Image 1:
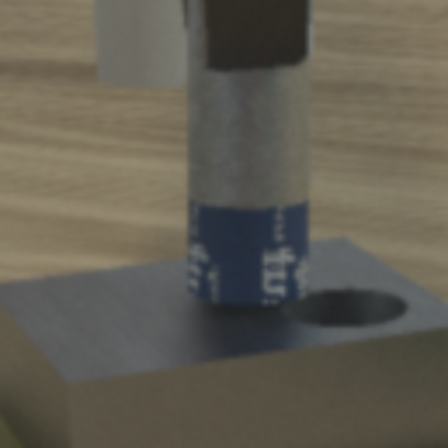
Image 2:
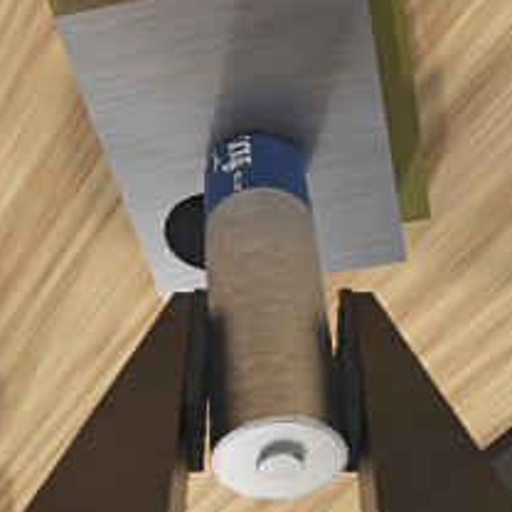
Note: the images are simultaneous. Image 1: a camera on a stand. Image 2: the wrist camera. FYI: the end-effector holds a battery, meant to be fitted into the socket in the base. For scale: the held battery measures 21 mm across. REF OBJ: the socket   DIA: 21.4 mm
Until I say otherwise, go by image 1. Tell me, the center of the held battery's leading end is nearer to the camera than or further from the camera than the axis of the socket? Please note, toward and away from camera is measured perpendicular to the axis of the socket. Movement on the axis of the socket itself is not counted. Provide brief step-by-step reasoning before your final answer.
Image 1: tip at (247, 291), socket at (345, 307)
Image 2: tip at (255, 177), socket at (213, 233)
Let g be the gap along the axis, d the offset away from image 1's camera, and s the offset to the right in image 1
s ≈ -16.6 mm
In image 1 it looks 3.1 mm out along the axis: 0.95 g + 0.31 d + 0.01 s = 3.1
In image 2 it looks 7.6 mm across the axis (right is positive): 1.0 d - 0.05 s = 7.6
Solving: g = 1.2 mm, d = 6.8 mm
Answer: Further
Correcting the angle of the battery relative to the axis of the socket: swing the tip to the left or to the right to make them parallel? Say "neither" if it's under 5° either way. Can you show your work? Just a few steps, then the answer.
Tip at (247, 291)
30 mm back along its center line: (249, 121)
If it were straight, that would be at (241, 124)
The difference has a component of 7.3 px to the right
At about 5.89 px/mm, that's 7.3 / 5.89 = 1.2 mm
Its rear end leans asin(1.2 / 30) = 2° that way, so its tip points to the left
Answer: neither
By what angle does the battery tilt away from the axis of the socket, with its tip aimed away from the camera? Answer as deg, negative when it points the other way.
-4
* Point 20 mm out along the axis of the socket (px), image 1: (342, 194)
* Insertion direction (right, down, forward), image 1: [0.05, 0.97, 0.24]
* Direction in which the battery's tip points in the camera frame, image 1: [0.00, 0.99, 0.17]
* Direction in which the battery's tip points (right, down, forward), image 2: [-0.07, -0.70, 0.71]
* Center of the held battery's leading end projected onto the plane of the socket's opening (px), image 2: (255, 173)
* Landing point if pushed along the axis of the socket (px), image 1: (247, 297)
